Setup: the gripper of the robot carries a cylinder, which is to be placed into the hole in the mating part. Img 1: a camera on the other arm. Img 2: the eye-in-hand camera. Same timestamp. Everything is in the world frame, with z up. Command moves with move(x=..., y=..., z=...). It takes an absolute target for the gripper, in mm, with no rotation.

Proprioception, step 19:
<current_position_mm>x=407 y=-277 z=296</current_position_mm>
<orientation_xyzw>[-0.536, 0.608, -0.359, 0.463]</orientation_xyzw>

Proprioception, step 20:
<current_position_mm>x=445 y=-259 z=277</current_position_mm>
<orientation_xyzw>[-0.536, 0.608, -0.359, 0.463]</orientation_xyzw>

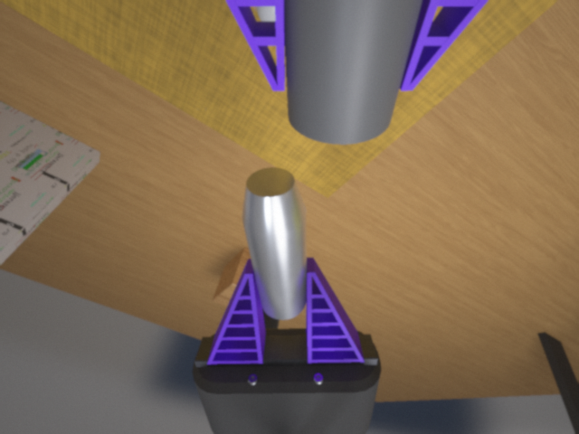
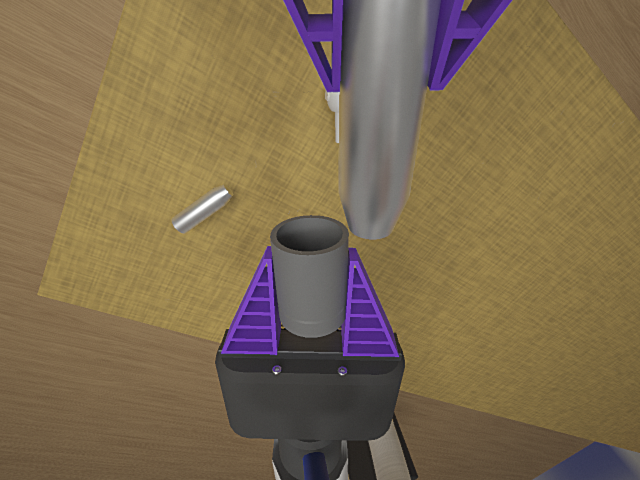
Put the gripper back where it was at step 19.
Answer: move(x=407, y=-277, z=296)
